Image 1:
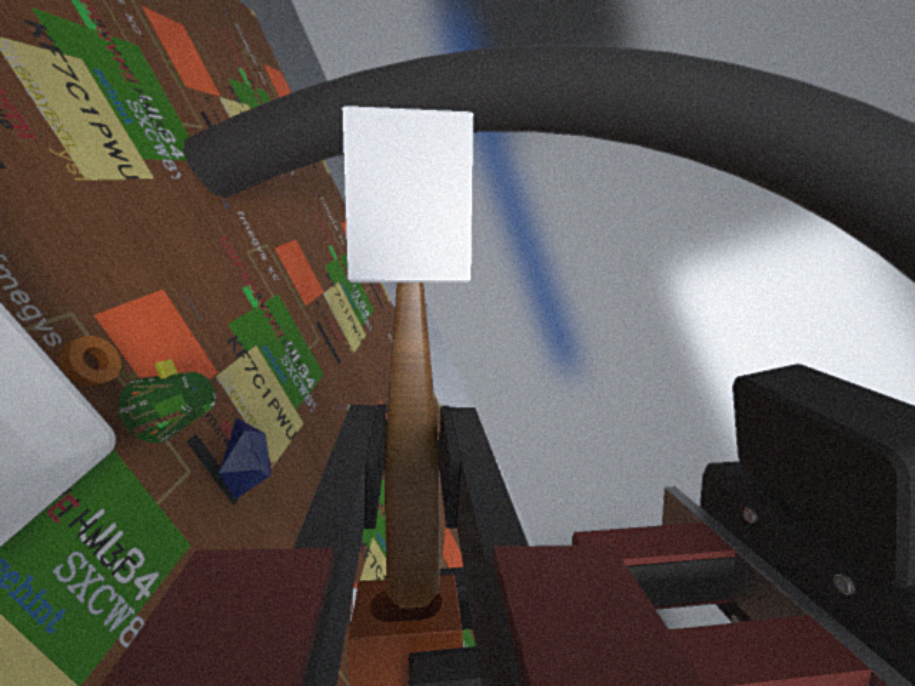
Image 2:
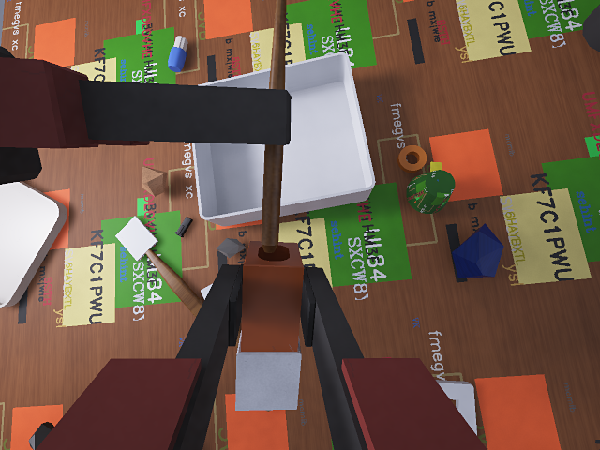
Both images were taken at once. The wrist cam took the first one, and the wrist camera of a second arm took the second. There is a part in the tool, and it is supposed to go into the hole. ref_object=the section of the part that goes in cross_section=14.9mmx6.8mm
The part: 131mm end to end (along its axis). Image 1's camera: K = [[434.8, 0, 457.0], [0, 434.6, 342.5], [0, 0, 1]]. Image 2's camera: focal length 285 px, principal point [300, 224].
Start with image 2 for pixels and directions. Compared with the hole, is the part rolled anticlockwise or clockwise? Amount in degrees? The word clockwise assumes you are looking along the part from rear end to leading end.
0 degrees

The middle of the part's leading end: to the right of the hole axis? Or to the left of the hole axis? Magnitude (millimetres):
1.9 mm left

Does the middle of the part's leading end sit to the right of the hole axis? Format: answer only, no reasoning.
no

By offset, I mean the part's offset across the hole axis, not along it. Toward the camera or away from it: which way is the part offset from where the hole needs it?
Toward

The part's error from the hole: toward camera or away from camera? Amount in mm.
Toward camera, 2.0 mm.

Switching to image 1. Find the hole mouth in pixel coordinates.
[406, 603]

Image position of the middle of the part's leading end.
[413, 602]

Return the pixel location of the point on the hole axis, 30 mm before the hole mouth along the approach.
[405, 508]

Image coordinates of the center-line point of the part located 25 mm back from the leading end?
[412, 522]

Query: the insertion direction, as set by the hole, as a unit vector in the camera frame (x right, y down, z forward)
[-0.01, 0.99, 0.17]

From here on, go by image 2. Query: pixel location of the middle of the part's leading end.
[269, 249]

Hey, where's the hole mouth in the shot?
[273, 252]

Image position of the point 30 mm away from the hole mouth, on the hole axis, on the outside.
[277, 179]

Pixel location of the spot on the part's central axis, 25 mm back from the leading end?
[272, 187]

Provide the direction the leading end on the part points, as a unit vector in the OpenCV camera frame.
[-0.07, 0.97, 0.23]

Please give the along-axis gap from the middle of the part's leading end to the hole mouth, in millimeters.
1.8

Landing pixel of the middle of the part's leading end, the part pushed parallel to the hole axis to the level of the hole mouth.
[269, 253]

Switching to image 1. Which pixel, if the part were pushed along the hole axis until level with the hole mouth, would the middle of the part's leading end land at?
[413, 607]
